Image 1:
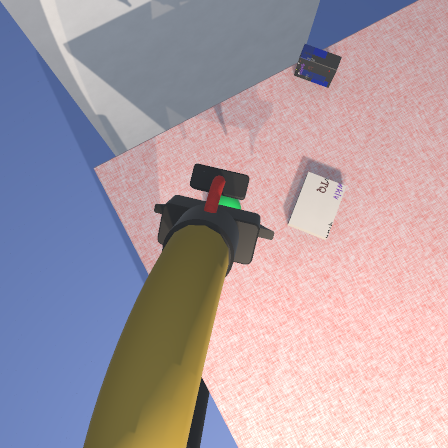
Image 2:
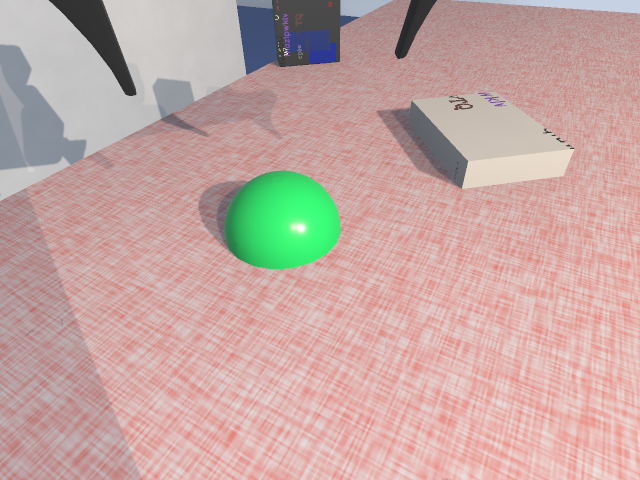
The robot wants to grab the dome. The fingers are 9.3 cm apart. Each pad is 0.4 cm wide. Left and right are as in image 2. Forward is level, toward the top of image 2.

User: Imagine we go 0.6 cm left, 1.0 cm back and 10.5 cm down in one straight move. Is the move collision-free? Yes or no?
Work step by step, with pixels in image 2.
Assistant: Path of the gripper's tip: (275, 72) to (282, 295)
Height above the table: 8.3 cm to -2.1 cm
After 8.4 cm, a finger hits the table at (375, 241).
Answer: No
